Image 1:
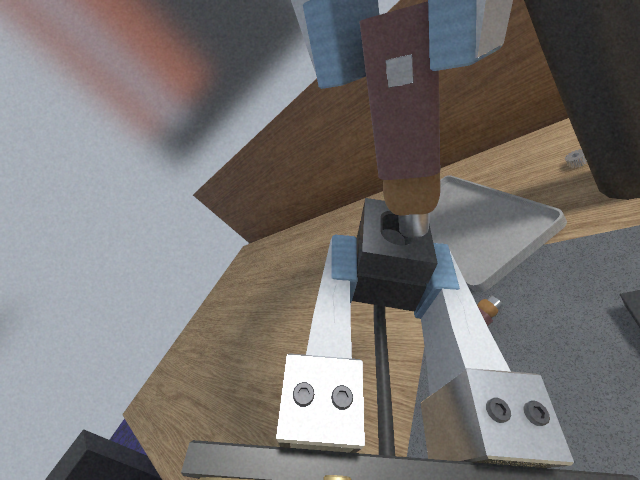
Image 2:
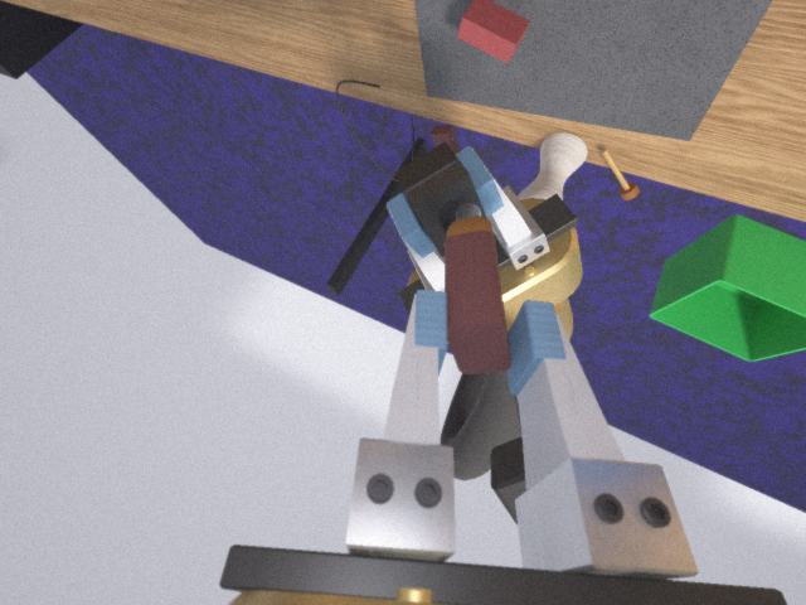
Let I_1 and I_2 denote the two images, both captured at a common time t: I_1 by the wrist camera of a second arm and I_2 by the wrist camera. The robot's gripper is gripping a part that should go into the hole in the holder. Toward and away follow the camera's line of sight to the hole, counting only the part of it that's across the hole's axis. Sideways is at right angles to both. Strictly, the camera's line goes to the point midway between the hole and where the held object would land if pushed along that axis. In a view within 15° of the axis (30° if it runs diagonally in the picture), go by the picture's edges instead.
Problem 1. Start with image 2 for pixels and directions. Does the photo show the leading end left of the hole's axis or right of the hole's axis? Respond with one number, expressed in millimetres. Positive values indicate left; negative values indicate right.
-4.4

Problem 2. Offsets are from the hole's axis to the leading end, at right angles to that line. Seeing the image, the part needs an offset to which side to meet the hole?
The left

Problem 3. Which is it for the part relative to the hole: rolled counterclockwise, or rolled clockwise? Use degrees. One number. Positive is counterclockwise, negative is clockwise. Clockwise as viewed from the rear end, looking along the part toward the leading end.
-9

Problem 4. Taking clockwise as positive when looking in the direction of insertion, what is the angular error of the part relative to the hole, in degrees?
9°

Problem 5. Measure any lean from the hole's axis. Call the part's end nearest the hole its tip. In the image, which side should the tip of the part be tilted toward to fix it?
Left

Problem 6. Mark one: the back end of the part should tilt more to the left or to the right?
right

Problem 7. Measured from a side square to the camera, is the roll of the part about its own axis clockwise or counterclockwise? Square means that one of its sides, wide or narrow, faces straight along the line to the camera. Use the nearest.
counterclockwise

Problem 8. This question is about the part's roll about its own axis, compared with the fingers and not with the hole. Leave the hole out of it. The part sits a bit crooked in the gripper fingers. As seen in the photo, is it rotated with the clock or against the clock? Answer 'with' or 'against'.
against

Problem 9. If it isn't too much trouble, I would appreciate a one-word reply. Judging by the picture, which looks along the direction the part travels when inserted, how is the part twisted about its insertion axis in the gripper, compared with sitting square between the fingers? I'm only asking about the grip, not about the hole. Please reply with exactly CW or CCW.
CCW
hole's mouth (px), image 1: [397, 226]
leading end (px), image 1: [414, 224]
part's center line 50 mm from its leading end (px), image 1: [402, 32]
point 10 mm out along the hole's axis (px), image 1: [405, 200]
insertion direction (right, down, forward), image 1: [-0.08, 0.75, 0.65]
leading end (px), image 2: [470, 220]
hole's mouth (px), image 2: [454, 219]
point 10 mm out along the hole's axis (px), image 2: [464, 236]
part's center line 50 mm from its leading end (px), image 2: [479, 338]
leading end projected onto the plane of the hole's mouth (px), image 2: [466, 215]
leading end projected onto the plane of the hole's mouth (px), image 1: [412, 231]

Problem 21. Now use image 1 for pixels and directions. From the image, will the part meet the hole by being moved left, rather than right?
Yes

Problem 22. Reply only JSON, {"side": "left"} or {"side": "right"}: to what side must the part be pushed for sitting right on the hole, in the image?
{"side": "left"}

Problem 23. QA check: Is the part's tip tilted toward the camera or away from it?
The tip is tilted 2° toward the camera.
